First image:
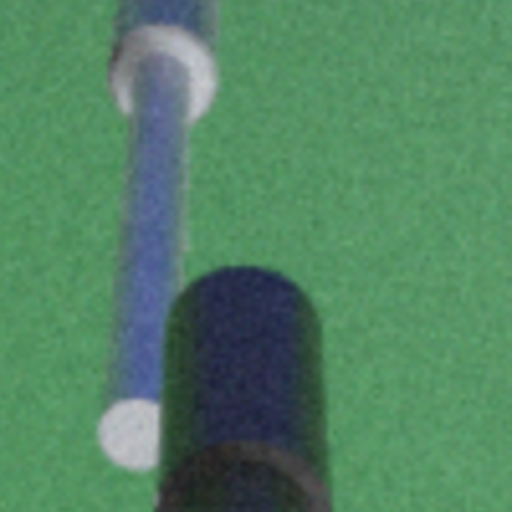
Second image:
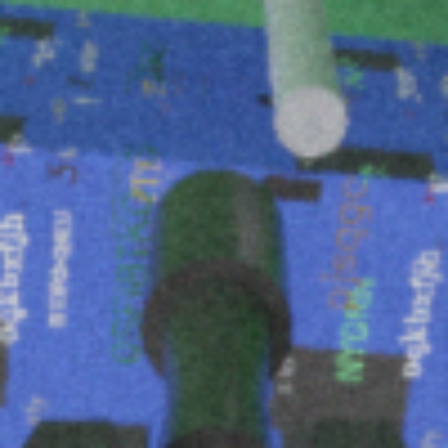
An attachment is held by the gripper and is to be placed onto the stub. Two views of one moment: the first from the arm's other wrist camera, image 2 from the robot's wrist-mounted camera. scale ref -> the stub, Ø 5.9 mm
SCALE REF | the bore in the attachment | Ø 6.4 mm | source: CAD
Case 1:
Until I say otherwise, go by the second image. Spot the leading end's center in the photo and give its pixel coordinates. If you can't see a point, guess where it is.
[217, 232]

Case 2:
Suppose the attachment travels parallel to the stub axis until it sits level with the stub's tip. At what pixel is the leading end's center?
[217, 226]

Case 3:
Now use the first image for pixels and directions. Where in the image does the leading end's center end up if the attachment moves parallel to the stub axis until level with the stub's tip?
[242, 325]

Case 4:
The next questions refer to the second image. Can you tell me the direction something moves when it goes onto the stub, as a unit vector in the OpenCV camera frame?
[0.00, -0.48, 0.88]

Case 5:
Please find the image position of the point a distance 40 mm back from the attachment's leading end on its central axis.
[216, 421]

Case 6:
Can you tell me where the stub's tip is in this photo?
[311, 122]

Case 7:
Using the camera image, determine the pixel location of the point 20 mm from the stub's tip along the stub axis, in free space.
[322, 197]

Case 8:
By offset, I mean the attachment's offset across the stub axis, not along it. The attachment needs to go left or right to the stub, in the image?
Right

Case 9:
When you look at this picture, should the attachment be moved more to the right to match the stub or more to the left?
right

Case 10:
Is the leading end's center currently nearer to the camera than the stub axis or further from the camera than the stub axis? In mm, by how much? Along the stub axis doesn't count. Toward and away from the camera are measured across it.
further, 8.5 mm

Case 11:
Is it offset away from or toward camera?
Away

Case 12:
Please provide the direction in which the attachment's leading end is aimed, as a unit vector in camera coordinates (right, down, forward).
[0.00, -0.46, 0.89]

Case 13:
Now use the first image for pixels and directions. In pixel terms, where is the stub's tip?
[138, 434]

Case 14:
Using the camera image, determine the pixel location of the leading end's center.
[242, 335]

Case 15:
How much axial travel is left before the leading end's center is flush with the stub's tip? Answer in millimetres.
1.6 mm

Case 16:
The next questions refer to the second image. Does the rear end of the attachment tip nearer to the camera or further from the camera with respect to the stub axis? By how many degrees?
nearer, 0.9 deg

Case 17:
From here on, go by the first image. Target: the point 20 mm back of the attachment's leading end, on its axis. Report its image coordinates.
[243, 490]

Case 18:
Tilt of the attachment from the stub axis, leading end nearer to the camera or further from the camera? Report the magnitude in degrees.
nearer, 0.9 deg

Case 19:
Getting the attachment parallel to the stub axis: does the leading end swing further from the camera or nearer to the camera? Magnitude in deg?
further, 0.9 deg
